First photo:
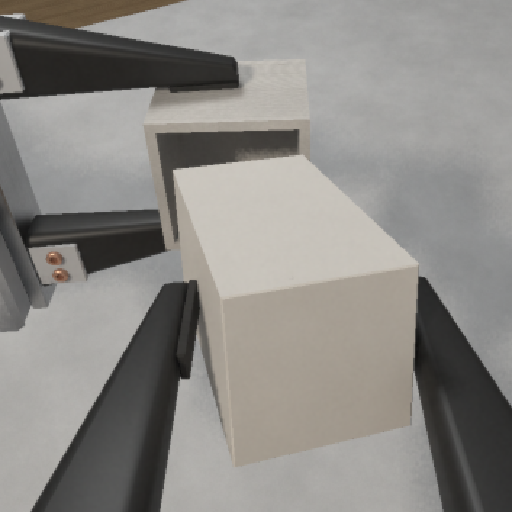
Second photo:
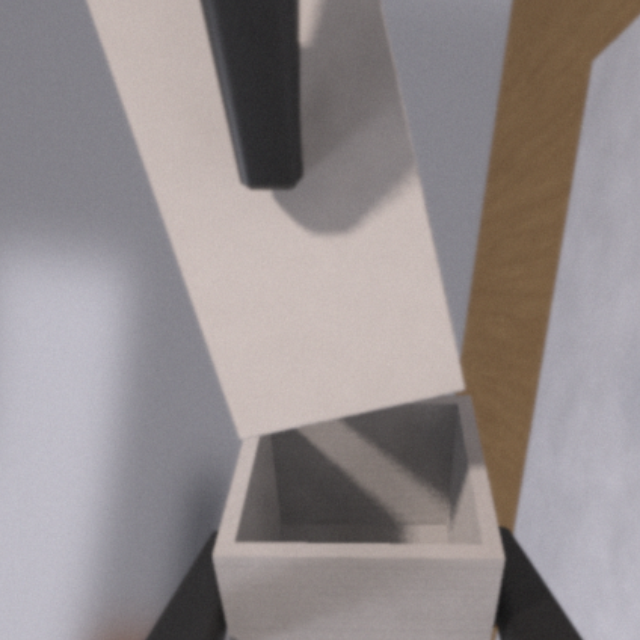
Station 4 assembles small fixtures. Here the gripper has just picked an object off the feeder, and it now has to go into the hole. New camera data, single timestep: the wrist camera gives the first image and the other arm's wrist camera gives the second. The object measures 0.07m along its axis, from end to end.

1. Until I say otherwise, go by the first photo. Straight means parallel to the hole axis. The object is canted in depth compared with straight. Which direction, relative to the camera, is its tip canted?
Away from the camera

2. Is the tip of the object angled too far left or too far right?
Too far left

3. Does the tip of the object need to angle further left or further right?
Further right

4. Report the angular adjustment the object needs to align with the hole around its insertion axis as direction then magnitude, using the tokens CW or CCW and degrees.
CCW 2

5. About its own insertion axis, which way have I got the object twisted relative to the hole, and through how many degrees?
Clockwise, through 2 degrees.

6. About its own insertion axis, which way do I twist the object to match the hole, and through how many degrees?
Counterclockwise, through 2 degrees.

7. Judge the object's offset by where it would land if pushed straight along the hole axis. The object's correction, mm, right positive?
-4 mm
